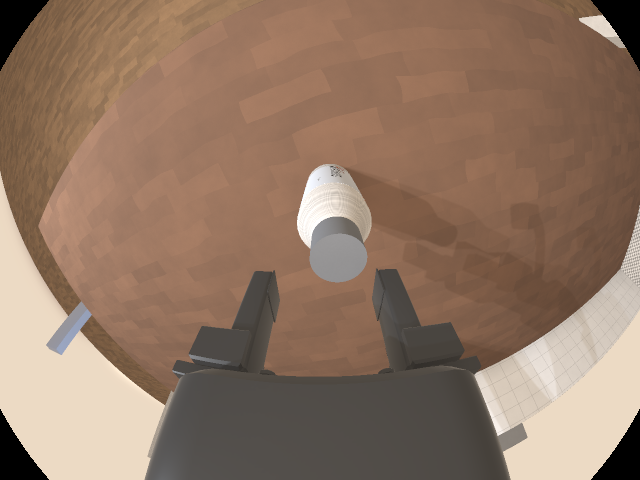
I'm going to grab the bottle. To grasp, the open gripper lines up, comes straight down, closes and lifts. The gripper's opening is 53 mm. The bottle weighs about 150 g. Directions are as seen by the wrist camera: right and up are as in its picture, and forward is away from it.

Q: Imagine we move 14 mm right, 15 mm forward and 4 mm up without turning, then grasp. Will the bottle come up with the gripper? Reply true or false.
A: false

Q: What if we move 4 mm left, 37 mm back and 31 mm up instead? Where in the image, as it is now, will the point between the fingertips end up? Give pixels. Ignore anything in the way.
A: [317, 223]

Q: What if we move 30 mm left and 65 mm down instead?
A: [276, 382]

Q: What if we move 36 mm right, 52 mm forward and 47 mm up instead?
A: [369, 212]

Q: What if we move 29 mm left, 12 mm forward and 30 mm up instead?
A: [276, 231]
